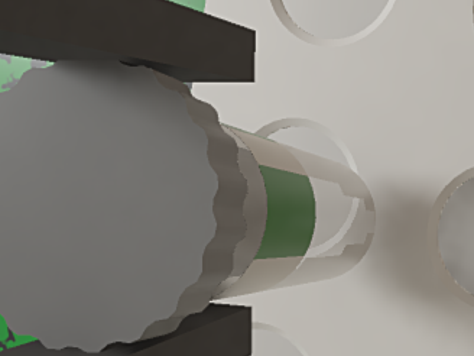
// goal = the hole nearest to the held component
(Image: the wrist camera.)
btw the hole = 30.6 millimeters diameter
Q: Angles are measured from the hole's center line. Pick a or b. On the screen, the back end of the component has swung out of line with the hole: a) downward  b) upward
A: b
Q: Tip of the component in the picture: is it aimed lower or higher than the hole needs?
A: lower
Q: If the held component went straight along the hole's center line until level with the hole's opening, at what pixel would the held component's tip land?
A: (337, 215)
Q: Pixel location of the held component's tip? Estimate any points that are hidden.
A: (318, 219)
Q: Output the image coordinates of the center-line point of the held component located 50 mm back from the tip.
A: (215, 211)
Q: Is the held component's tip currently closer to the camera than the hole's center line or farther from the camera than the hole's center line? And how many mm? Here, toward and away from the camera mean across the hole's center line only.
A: closer, 10.4 mm
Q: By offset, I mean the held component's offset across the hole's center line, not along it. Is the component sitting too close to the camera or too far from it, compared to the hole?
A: Too close
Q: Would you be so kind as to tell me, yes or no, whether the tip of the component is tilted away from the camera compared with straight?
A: Yes
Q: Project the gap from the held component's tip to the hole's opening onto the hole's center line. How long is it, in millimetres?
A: 11.3 mm
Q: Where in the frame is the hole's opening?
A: (293, 188)
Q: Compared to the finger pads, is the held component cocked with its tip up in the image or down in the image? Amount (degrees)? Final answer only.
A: down, 6°
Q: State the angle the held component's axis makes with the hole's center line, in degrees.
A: 8°
